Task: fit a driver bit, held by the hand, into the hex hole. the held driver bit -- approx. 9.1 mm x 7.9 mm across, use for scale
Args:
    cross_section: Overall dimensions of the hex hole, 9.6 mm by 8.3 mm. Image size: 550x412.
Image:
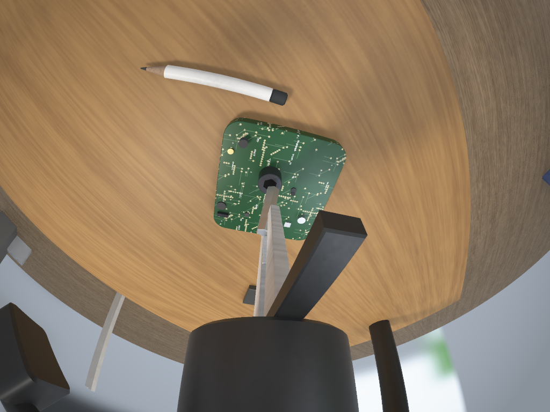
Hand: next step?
Swing the driver bit's tail end 10 degrees right and 19 degrees closer to the camera, pivoting on its tip. Move the driver bit 2.2 mm left and 0.5 mm closer to the camera. Then slide it straight in.
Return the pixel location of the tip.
[273, 189]
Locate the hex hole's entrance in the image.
[269, 184]
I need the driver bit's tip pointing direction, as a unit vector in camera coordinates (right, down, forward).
[0.18, -0.83, 0.53]
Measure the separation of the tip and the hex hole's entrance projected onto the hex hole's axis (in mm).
5.0 mm
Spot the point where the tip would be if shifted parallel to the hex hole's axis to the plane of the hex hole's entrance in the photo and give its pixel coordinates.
[273, 185]
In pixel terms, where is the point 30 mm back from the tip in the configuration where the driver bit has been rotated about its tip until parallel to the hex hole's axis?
[273, 219]
